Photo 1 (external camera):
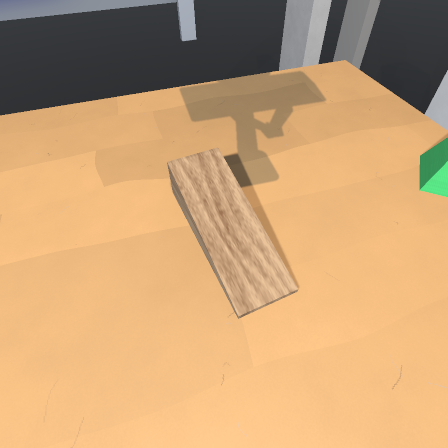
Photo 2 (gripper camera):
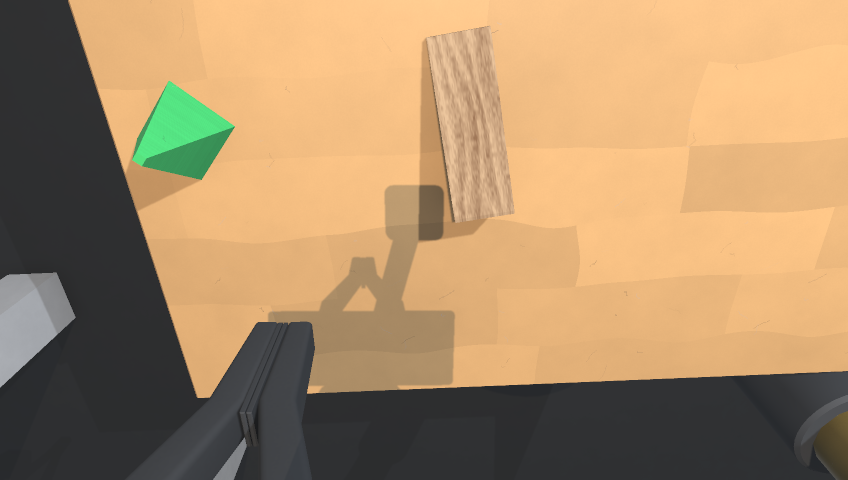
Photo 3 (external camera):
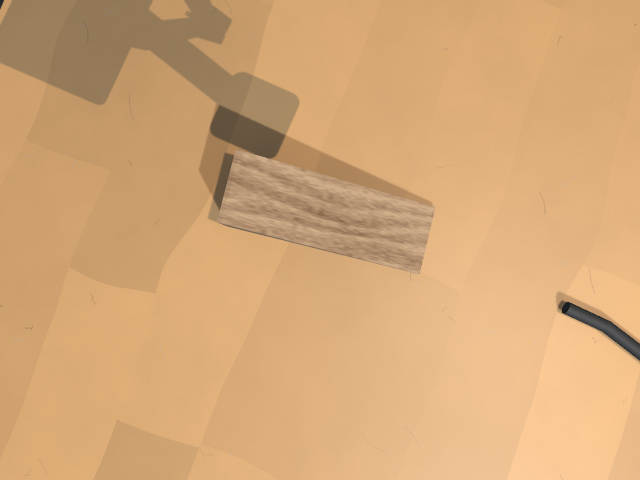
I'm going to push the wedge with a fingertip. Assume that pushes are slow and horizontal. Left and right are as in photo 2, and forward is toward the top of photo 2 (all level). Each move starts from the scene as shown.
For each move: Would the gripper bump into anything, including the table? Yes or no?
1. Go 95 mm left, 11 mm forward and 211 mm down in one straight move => Yes
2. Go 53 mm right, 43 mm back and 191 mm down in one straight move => Yes
